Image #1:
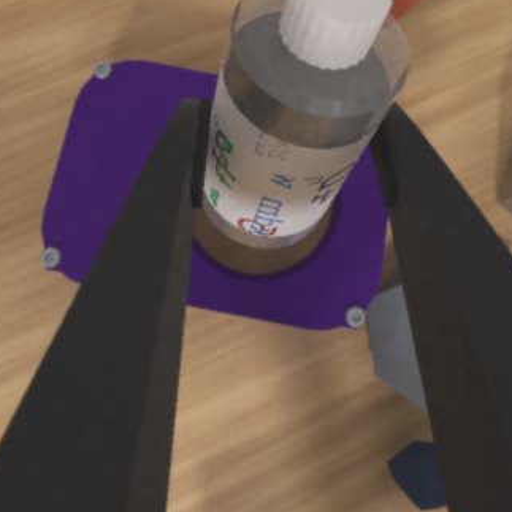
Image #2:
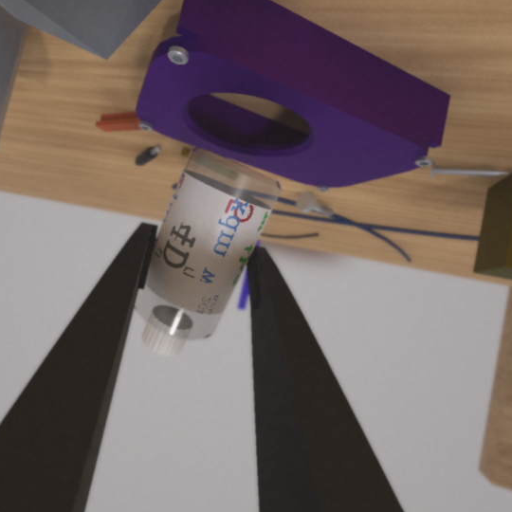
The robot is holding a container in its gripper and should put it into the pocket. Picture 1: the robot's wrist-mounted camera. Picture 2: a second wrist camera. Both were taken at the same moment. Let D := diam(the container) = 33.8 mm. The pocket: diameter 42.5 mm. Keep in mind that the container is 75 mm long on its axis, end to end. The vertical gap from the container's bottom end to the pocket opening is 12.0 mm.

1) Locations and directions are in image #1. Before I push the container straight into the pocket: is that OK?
Not yet. Tilt the container's back end 8 degrees to the left and 20 degrees toward the bottom of the picture, pivoting on its leading end. Then push it straight in.
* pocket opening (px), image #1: (259, 195)
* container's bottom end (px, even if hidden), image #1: (261, 189)
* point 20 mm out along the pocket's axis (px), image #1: (262, 187)
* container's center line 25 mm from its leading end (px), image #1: (281, 140)
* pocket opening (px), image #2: (246, 130)
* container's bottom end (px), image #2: (239, 163)
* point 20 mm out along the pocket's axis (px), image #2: (234, 186)
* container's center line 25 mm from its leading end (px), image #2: (210, 229)
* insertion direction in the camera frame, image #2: [0.22, -0.97, 0.07]
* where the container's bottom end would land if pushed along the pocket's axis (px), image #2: (246, 130)
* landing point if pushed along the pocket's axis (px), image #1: (259, 194)

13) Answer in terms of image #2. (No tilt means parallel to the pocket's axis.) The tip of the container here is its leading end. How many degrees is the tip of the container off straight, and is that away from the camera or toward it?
19°, toward the camera

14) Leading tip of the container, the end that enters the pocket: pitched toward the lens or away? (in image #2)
Toward the lens

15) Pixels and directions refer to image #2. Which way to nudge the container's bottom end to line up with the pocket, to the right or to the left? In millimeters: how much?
0.0 mm

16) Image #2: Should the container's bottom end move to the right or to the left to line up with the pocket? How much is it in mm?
0.0 mm
